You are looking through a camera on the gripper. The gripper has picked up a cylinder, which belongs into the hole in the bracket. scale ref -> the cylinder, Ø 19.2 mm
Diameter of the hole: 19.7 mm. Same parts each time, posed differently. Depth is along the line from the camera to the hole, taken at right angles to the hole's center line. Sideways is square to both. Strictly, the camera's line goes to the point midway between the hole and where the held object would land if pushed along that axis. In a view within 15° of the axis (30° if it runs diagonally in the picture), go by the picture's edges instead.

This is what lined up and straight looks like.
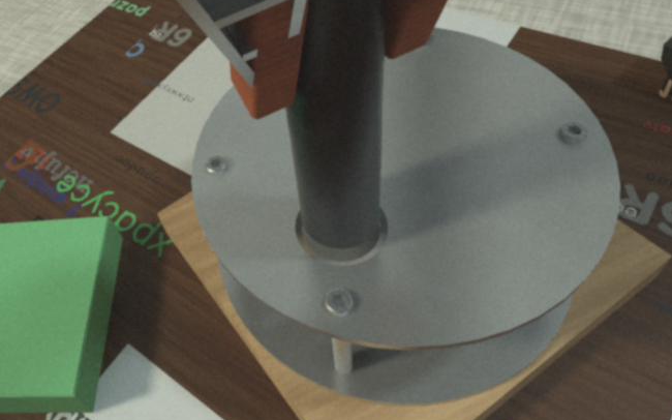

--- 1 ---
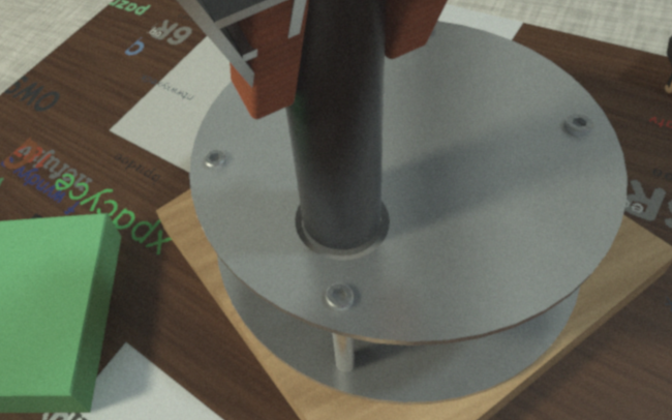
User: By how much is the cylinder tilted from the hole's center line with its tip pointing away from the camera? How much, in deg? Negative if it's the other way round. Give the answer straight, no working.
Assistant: 0
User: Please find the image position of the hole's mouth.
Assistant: (341, 219)
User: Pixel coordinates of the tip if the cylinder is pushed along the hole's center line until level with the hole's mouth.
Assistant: (341, 219)
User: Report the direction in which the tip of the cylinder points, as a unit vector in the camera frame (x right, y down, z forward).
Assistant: [0.22, 0.64, 0.73]

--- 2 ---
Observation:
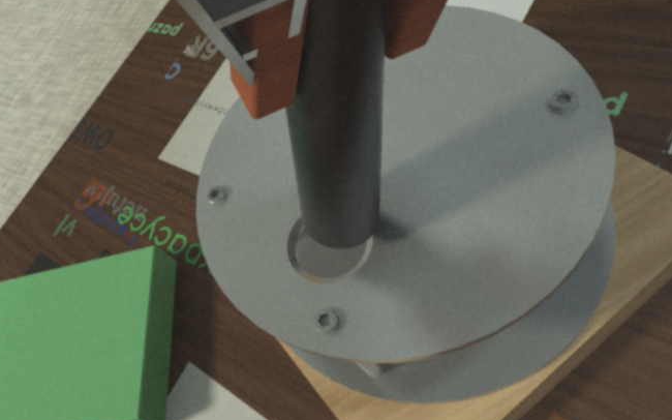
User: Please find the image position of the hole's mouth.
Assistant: (328, 241)
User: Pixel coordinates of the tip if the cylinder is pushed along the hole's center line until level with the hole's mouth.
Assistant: (349, 228)
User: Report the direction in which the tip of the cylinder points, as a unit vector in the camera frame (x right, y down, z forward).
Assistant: [0.21, 0.64, 0.74]

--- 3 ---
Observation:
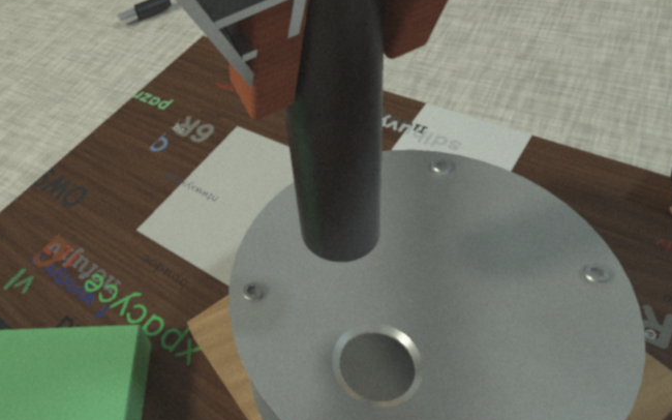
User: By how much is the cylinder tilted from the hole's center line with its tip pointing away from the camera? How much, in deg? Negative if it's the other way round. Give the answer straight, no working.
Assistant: 0
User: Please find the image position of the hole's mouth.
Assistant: (376, 362)
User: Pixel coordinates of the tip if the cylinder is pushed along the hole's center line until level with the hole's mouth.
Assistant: (344, 307)
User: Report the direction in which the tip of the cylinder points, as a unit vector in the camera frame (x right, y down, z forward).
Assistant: [0.20, 0.70, 0.69]

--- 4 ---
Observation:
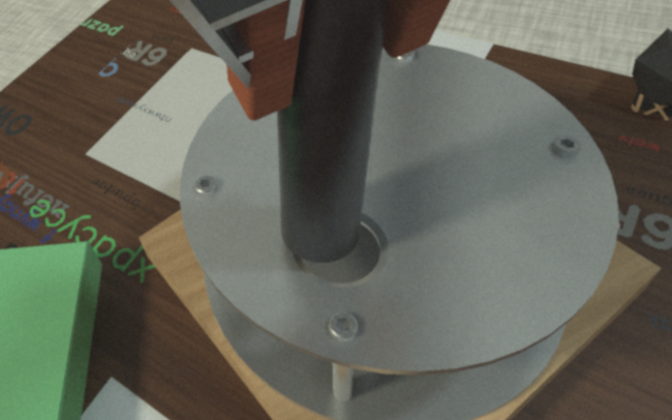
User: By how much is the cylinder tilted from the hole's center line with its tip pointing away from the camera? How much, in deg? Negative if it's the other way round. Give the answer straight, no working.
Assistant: -3
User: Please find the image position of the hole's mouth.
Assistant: (339, 245)
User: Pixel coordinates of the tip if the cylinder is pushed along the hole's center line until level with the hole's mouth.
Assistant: (319, 237)
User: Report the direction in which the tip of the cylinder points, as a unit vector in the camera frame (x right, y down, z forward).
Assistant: [0.12, 0.70, 0.70]

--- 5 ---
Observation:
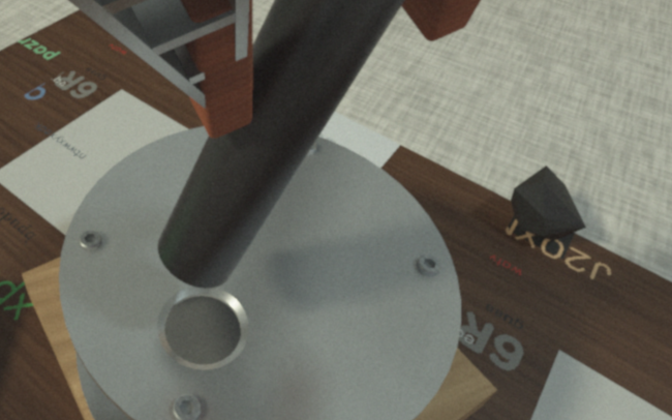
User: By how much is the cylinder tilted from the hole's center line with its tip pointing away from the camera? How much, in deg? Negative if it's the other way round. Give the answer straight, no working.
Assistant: -7
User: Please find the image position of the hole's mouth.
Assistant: (203, 325)
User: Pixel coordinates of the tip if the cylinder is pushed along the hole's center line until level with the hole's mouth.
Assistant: (193, 302)
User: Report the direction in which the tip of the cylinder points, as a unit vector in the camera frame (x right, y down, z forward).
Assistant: [-0.35, 0.74, 0.58]

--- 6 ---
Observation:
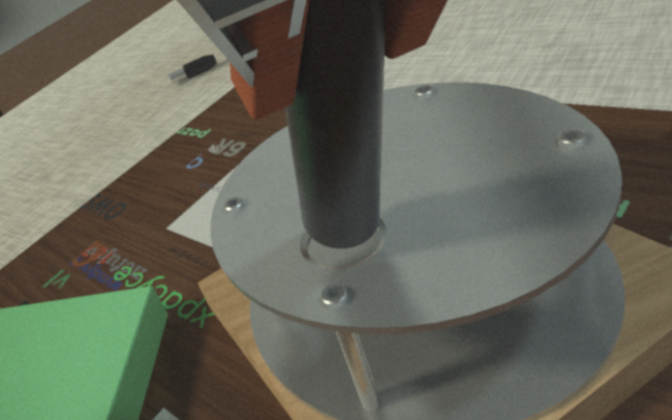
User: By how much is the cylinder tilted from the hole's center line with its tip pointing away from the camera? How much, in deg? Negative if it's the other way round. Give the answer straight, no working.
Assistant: 20
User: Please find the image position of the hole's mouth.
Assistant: (342, 237)
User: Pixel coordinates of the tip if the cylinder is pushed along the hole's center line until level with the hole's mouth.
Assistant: (349, 246)
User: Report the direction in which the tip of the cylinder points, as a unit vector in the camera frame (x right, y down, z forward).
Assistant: [0.21, 0.64, 0.74]

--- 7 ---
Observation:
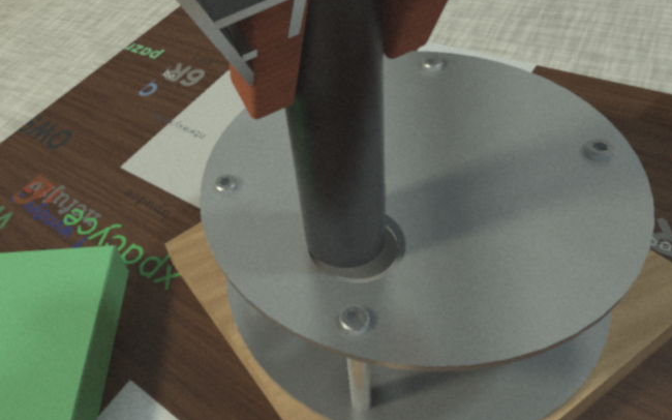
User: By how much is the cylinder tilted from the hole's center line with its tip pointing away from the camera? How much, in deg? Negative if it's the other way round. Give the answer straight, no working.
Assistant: 0
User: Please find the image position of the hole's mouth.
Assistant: (355, 242)
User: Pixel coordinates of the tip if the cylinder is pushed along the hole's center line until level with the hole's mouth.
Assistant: (345, 240)
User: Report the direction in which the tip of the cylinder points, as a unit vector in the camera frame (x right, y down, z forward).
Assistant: [0.22, 0.72, 0.65]
